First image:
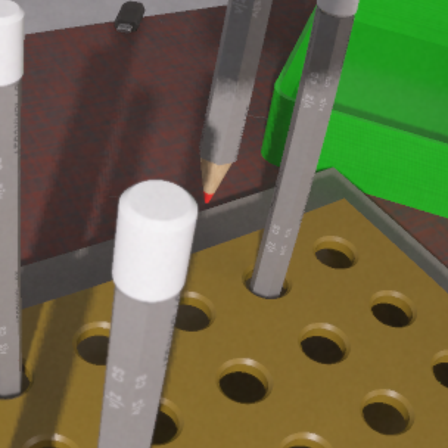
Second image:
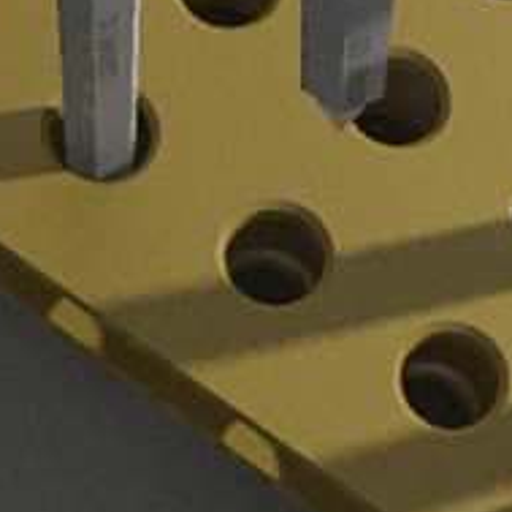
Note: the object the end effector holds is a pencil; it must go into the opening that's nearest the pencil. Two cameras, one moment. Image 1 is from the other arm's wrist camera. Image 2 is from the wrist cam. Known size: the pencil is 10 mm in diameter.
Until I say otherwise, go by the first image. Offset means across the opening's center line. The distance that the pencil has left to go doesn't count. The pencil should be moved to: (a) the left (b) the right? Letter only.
b

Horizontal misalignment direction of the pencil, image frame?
left

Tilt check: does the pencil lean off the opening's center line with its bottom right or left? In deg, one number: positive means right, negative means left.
-2

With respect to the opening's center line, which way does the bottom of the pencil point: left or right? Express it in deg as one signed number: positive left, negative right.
2

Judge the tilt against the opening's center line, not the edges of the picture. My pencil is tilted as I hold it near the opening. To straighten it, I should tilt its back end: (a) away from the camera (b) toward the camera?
b

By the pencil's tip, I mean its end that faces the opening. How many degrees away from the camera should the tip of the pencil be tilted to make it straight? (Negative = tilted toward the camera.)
5°

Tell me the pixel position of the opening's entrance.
[189, 311]

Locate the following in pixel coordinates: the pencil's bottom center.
[206, 201]

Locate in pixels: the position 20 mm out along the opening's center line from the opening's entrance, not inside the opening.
[198, 262]

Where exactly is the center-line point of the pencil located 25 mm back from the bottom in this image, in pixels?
[225, 116]

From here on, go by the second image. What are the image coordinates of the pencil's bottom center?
[340, 126]

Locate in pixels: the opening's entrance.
[275, 254]

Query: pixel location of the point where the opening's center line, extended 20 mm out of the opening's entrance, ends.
[288, 201]

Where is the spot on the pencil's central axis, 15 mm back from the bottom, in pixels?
[343, 67]

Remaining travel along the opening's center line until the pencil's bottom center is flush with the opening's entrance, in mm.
45 mm

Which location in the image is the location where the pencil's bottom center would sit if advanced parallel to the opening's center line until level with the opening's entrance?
[302, 256]

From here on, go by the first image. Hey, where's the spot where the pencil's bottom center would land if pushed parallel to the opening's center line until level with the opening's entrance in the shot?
[183, 318]

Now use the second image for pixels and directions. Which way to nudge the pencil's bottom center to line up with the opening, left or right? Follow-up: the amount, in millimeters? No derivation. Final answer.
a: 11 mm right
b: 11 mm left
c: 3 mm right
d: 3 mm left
d

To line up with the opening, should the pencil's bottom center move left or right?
left
